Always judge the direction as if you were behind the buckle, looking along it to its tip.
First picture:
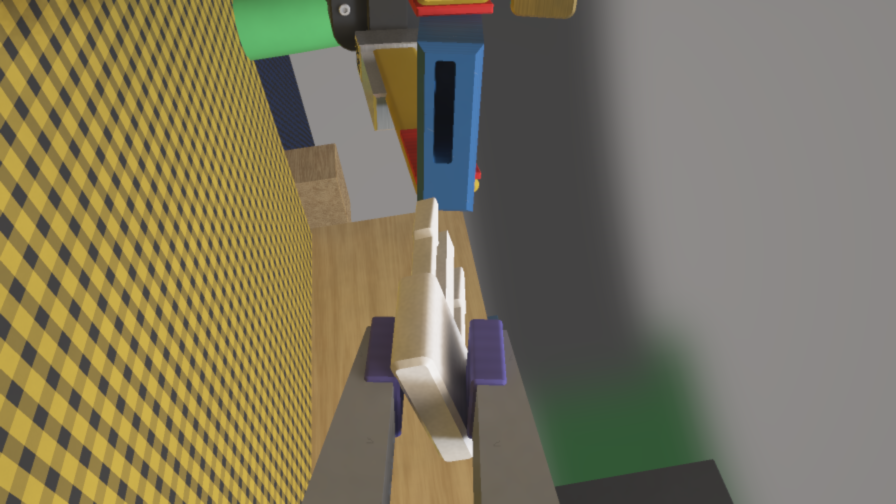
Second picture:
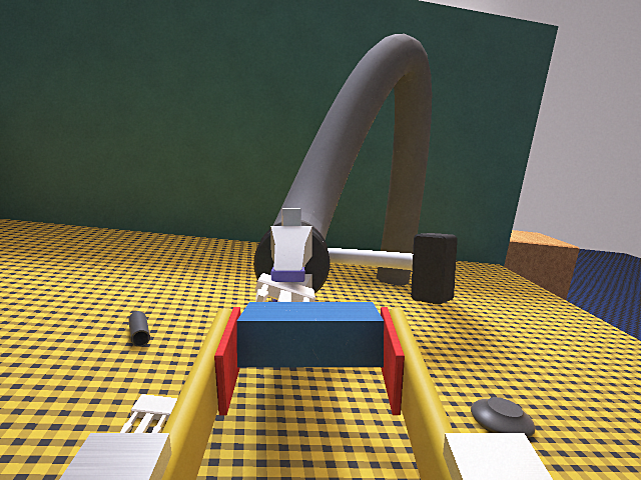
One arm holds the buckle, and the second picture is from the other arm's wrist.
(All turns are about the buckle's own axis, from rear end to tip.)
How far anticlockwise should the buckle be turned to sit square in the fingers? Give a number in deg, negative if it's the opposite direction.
-18
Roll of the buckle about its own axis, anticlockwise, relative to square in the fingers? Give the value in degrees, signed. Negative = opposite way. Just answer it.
18
